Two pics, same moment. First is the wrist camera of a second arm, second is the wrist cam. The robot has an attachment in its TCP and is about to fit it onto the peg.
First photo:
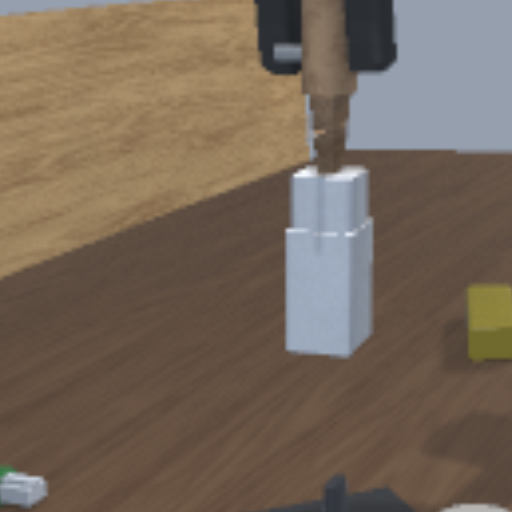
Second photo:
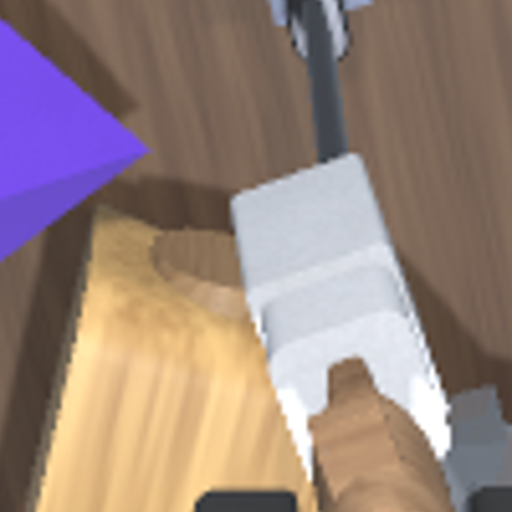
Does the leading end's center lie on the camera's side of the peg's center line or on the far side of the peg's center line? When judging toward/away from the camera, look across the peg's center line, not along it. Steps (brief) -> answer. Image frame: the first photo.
The first photo: leading end at (329, 342), peg at (334, 481)
The second photo: leading end at (323, 255), peg at (337, 189)
Let g be the gap along the axis, d the offset away from the first photo's camera, and s the offset to the right in the first photo
s ≈ 0.4 mm
In the first photo it looks 26.6 mm out along the axis: 0.92 g + 0.39 d = 26.6
In the second photo it looks 5.7 mm out along the axis: 0.36 g - 0.81 d - 0.45 s = 5.7
Solving: g = 26.9 mm, d = 4.7 mm
So: Far side
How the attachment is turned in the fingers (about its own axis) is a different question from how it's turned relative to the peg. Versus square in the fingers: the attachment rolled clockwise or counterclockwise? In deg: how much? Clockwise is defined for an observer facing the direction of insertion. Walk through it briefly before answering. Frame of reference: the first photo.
Across its leading end, its midline runs from (298, 339) to (361, 345)
Square in the fingers, that would run from (303, 336) to (356, 348)
So it's rolled about 20° counterclockwise
So: Counterclockwise, 20°
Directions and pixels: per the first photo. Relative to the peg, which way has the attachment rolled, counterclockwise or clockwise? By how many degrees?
Counterclockwise, 5°
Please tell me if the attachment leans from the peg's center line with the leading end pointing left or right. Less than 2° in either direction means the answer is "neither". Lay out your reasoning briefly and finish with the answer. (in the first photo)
Leading end at (329, 342)
50 mm back along its center line: (330, 81)
If it were straight, that would be at (314, 81)
The difference has a component of 16.1 px right
At about 5.53 px/mm, that's 16.1 / 5.53 = 2.9 mm
Its rear end leans asin(2.9 / 50) = 3° that way, so its leading end points left
So: Left
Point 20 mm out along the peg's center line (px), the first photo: (329, 384)
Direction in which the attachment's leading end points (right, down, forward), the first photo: [0.02, 0.93, 0.36]
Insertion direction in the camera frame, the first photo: [0.07, 0.93, 0.35]
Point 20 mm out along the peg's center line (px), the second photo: (347, 267)
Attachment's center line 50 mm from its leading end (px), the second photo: (384, 500)
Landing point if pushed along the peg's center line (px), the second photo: (312, 151)
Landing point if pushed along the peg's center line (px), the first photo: (336, 471)
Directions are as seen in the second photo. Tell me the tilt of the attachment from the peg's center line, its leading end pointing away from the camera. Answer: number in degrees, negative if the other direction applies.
+1
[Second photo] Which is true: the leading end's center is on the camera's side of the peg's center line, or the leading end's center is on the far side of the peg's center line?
Camera's side
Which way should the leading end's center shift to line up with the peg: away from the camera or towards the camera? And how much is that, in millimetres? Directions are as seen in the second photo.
Away, 4.4 mm
